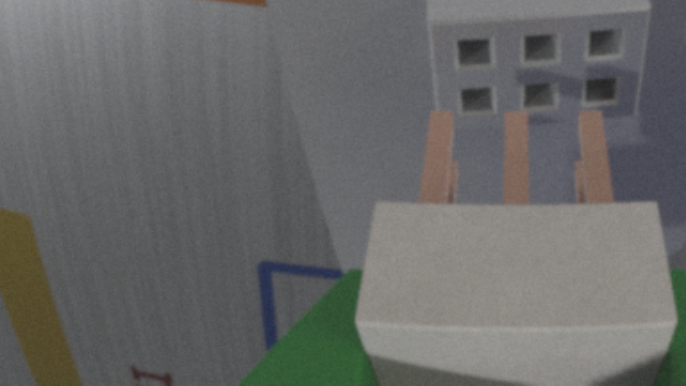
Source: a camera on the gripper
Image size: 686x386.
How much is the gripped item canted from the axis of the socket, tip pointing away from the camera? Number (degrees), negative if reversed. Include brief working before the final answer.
If it were straight, the gripped item would be seen about 48° from end-on
It's seen about 46° from end-on
Its rear end leans 48 - 46 = 2° closer to the camera, so its tip points farther from the camera
=> 2

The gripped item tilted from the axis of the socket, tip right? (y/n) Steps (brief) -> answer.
Tip at (516, 144)
20 mm back along its center line: (516, 295)
If it were straight, that would be at (538, 296)
The difference has a component of 21.5 px left
At about 10.8 px/mm, that's 21.5 / 10.8 = 2.0 mm
Its rear end leans asin(2.0 / 20) = 6° that way, so its tip points right
=> Yes

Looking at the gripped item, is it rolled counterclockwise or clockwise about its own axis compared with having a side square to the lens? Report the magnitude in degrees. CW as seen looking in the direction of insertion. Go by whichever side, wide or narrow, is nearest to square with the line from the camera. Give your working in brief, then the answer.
Across its tip, its midline runs from (434, 143) to (598, 143)
Square to the camera, that would run from (434, 143) to (598, 143)
So it's rolled about 0°
=> 0°

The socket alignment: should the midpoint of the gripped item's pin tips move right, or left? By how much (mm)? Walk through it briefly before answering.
Tip at (516, 144), socket at (540, 74)
Gap along the axis ≈ 11.4 mm
Pushed straight in, it lands at (506, 77)
Its miss has a component of 33.6 px left
Scale that way ≈ 8.06 px/mm
Offset = 33.6 / 8.06 = 4.2 mm
=> 4.2 mm right
